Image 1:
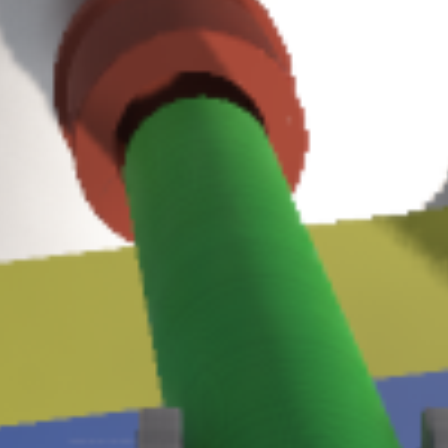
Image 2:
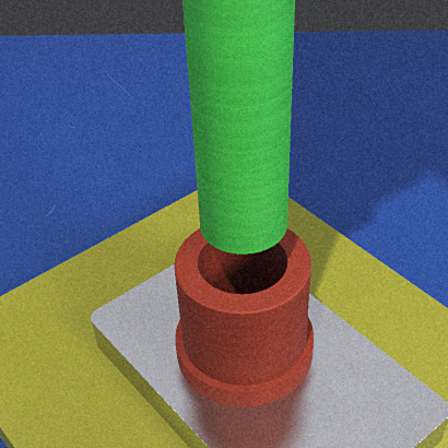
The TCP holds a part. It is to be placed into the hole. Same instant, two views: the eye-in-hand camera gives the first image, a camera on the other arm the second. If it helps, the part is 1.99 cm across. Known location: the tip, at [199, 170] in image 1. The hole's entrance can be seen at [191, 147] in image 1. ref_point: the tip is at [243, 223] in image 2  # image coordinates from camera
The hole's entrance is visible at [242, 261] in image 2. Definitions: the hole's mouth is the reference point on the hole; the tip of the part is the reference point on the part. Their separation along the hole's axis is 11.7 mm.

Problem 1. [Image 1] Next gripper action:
It's lined up and straight, so slide it straight in.
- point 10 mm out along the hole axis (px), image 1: [197, 170]
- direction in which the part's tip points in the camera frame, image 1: [-0.08, -0.43, 0.90]
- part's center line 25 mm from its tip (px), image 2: [241, 131]
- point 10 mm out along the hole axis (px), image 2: [241, 230]
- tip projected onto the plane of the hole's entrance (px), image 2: [244, 260]
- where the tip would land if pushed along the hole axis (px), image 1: [191, 144]
